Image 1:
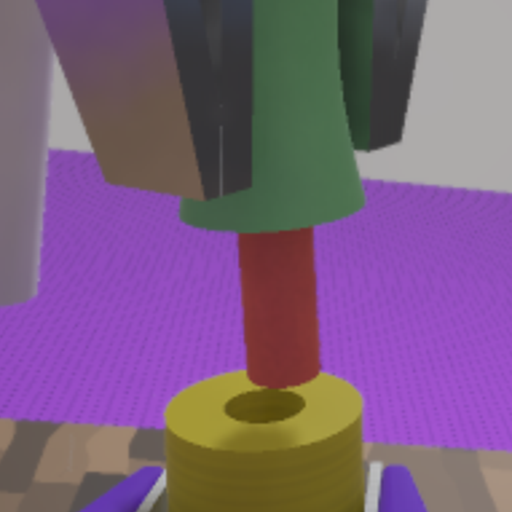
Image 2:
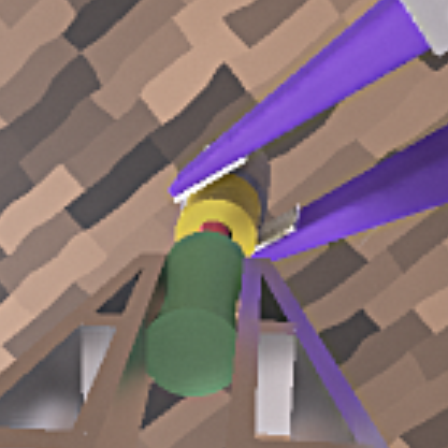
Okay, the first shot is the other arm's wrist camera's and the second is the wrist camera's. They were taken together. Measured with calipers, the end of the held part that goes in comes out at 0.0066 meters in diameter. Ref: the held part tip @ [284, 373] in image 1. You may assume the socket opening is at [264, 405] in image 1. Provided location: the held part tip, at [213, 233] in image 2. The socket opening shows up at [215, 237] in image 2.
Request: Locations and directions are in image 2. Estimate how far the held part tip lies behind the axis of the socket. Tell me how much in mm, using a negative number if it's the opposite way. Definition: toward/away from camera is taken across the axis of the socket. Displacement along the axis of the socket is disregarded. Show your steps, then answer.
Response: Image 2: tip at [213, 233], socket at [215, 237]
Image 1: tip at [284, 373], socket at [264, 405]
Let g be the gap along the axis, d the offset away from image 2's camera, and s the offset to the right in image 2
s ≈ -0.7 mm
In image 2 it looks -0.5 mm out along the axis: 0.44 g + 0.9 d = -0.5
In image 1 it looks 2.6 mm out along the axis: 0.92 g + 0.34 d - 0.21 s = 2.6
Solving: g = 3.5 mm, d = -2.3 mm
Final answer: -2.3
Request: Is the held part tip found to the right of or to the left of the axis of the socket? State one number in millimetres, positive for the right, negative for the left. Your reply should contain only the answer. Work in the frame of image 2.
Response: -0.7
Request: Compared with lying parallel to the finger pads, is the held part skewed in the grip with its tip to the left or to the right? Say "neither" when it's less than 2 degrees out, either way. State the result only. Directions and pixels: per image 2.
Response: neither
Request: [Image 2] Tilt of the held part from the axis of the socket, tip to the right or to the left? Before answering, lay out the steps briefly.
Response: Tip at [213, 233]
30 mm back along its center line: [199, 310]
If it were straight, that would be at [193, 306]
The difference has a component of 7.2 px to the right
At about 5.71 px/mm, that's 7.2 / 5.71 = 1.3 mm
Its back end leans asin(1.3 / 30) = 2° that way, so its tip points to the left
Final answer: left
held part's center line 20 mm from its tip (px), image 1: [270, 155]
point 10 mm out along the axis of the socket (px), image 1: [262, 299]
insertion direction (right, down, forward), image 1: [0.00, 0.99, 0.13]
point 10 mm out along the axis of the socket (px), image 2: [210, 257]
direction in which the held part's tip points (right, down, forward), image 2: [0.01, -0.27, 0.96]
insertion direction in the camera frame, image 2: [0.05, -0.25, 0.97]
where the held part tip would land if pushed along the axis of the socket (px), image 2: [215, 226]
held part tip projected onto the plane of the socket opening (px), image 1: [285, 411]
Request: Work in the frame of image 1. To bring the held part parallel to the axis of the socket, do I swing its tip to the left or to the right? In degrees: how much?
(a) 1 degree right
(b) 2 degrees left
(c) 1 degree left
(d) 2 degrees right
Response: b
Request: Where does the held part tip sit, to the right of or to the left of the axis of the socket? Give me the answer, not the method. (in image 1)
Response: right
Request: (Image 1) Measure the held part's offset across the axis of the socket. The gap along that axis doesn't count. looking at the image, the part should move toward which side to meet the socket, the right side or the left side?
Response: the left side
